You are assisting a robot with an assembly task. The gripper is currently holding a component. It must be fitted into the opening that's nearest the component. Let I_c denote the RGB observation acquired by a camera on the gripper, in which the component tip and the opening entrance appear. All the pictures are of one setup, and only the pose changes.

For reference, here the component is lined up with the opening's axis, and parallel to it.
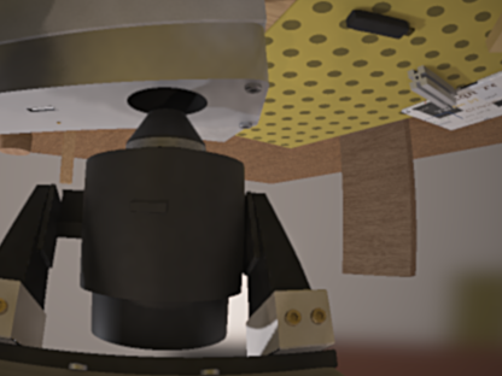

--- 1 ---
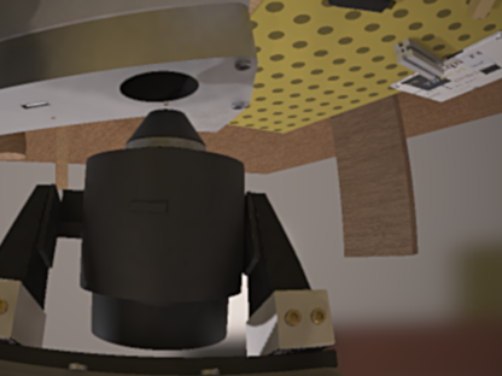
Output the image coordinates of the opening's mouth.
(159, 88)

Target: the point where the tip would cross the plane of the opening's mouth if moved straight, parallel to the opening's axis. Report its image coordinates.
(165, 87)

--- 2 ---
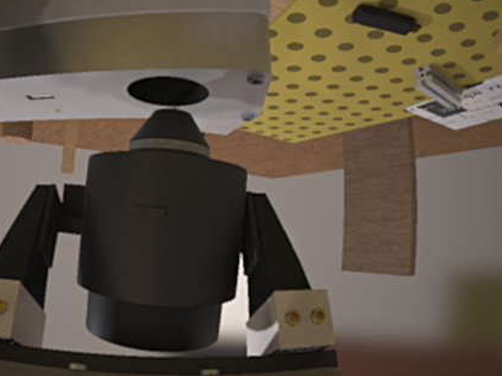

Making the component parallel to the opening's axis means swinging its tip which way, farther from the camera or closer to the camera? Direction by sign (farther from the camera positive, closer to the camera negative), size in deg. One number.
2

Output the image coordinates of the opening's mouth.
(167, 92)

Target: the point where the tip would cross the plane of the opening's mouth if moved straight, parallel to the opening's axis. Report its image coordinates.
(173, 94)

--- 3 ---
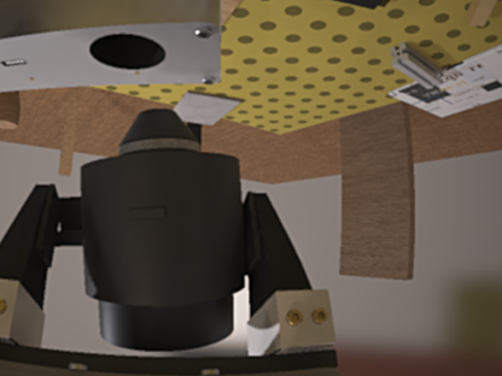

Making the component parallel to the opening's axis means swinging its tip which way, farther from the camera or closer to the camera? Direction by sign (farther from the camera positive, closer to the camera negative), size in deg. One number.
2

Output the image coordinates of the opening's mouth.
(127, 53)

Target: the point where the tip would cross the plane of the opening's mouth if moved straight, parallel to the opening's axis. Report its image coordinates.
(161, 53)

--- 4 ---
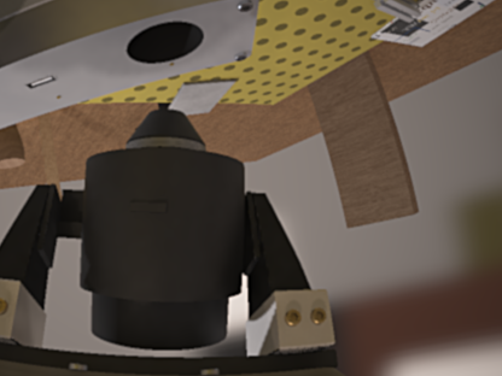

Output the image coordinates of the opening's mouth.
(165, 44)

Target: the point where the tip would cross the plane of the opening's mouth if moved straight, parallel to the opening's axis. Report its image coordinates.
(151, 53)

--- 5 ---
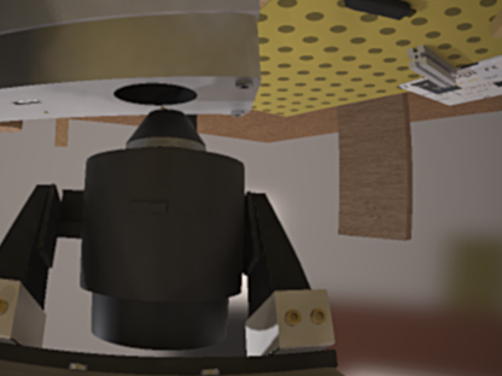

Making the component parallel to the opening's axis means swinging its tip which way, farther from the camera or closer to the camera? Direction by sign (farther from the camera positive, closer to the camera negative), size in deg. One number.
-6

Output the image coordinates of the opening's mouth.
(155, 95)

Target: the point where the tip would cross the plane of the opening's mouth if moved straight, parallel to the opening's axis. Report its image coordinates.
(167, 99)

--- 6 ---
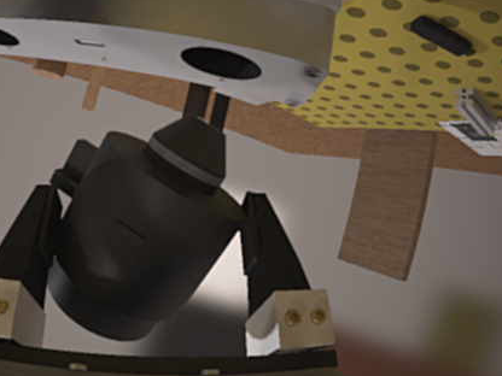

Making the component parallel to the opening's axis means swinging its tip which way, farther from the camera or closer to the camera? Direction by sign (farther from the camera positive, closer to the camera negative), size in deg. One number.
12

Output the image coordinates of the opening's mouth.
(220, 64)

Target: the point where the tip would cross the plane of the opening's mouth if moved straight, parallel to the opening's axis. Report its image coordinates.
(223, 60)

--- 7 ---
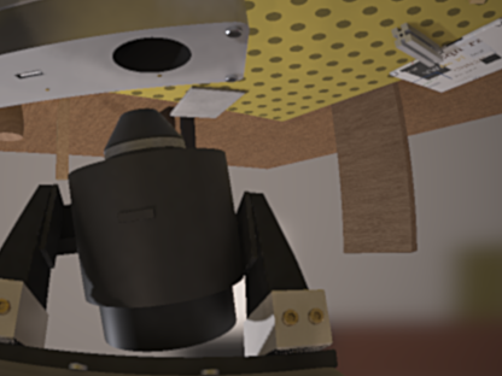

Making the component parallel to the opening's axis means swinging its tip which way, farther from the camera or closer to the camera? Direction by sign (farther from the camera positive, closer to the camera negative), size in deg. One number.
2

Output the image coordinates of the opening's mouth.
(151, 56)

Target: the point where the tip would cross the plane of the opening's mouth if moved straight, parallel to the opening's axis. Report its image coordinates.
(138, 58)
